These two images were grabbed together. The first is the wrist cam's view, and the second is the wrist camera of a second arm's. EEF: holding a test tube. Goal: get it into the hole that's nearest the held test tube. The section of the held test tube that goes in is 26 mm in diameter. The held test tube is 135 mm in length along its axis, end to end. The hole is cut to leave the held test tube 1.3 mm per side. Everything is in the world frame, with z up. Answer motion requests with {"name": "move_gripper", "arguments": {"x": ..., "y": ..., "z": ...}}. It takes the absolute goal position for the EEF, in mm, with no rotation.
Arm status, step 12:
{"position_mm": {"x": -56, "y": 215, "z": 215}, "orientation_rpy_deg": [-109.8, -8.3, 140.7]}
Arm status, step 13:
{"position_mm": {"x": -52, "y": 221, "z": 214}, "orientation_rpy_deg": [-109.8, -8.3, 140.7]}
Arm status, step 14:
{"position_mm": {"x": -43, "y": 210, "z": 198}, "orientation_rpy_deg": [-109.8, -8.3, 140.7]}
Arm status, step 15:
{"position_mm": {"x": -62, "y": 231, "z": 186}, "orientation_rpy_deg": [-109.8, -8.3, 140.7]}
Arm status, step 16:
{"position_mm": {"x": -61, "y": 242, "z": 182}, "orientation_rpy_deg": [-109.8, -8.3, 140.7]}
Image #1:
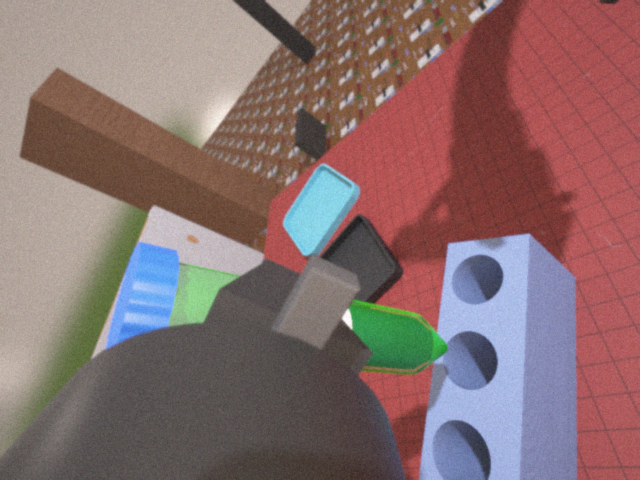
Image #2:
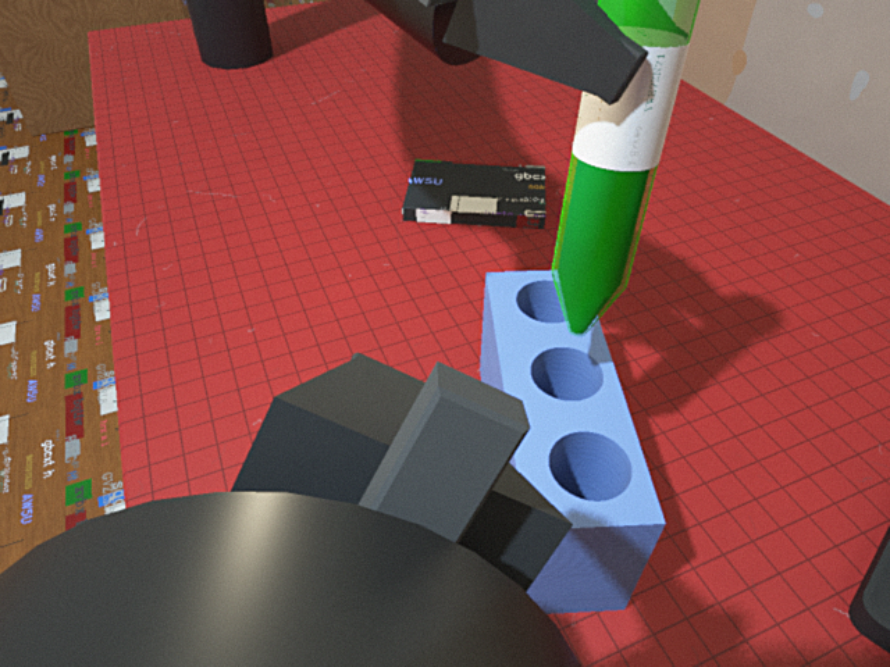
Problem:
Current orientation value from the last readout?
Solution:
[-109.8, -8.3, 140.7]
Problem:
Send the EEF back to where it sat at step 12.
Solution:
{"name": "move_gripper", "arguments": {"x": -56, "y": 215, "z": 215}}
